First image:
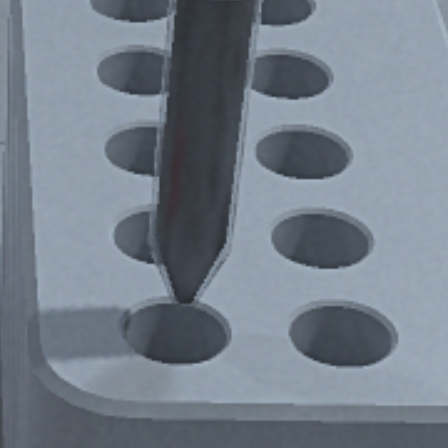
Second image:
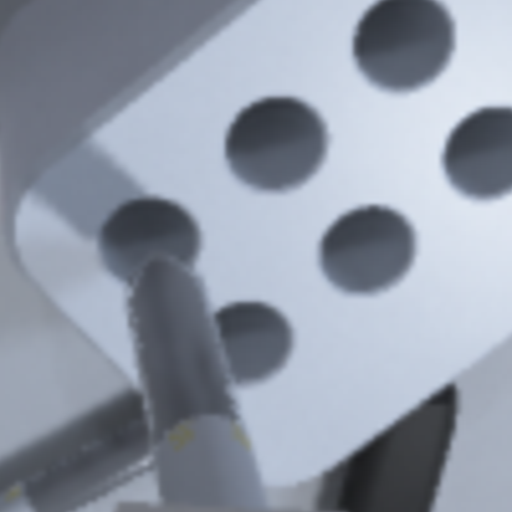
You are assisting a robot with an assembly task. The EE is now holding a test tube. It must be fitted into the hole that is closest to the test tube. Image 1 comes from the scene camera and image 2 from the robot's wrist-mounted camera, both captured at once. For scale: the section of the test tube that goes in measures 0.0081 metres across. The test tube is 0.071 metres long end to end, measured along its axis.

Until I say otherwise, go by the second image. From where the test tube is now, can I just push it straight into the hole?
Yes. It's lined up and straight, so push it straight in.
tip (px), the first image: (183, 305)
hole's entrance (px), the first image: (174, 329)
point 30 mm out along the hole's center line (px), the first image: (204, 57)
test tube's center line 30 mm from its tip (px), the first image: (212, 28)
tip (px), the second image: (156, 259)
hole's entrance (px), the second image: (148, 244)
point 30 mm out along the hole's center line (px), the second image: (186, 402)
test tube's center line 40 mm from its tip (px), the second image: (211, 492)
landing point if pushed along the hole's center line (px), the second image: (153, 246)
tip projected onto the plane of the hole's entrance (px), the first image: (180, 328)
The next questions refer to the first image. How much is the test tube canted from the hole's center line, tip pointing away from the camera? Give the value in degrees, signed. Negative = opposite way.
0.2
